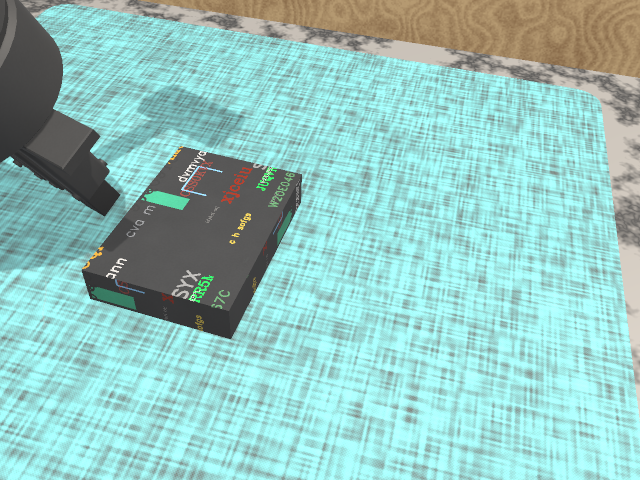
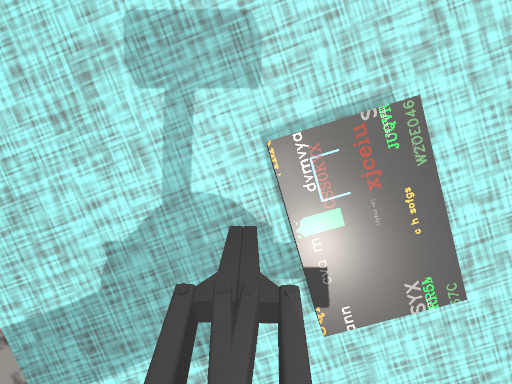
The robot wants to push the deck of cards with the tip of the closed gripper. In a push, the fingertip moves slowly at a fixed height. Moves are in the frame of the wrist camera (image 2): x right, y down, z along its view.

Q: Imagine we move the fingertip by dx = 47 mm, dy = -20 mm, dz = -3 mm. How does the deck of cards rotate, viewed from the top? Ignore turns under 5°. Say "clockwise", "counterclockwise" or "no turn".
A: clockwise

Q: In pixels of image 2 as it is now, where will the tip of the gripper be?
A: (337, 198)

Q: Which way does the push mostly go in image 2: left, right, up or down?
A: right

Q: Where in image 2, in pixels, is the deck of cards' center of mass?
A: (361, 218)

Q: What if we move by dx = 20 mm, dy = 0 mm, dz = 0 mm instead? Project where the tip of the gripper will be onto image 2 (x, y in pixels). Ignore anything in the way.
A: (281, 236)

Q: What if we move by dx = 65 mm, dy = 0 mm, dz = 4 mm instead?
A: (366, 235)

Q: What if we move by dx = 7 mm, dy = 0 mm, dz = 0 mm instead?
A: (258, 236)

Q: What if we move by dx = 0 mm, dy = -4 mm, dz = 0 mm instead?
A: (243, 227)

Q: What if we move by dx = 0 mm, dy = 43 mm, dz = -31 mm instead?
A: (240, 356)

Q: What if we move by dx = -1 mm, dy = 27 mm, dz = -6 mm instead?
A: (241, 292)

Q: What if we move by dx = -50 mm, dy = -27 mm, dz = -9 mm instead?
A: (138, 183)
